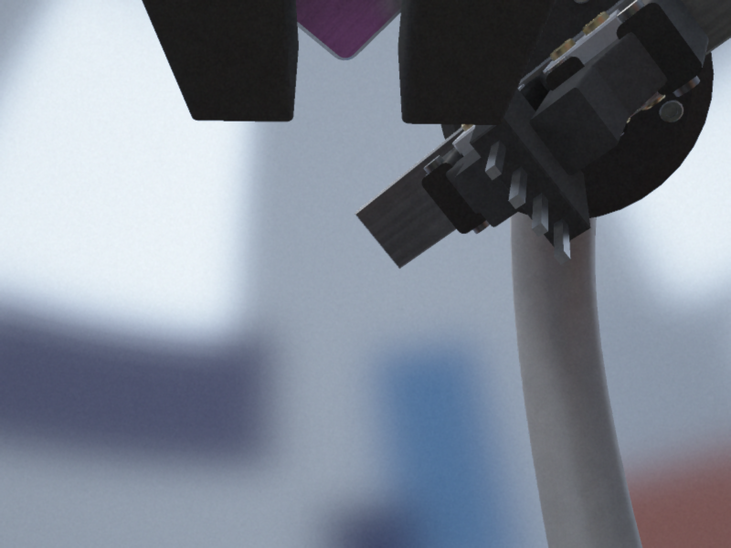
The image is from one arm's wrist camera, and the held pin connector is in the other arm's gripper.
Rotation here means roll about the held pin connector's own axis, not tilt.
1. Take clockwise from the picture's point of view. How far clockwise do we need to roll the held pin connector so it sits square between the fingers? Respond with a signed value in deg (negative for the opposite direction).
-1
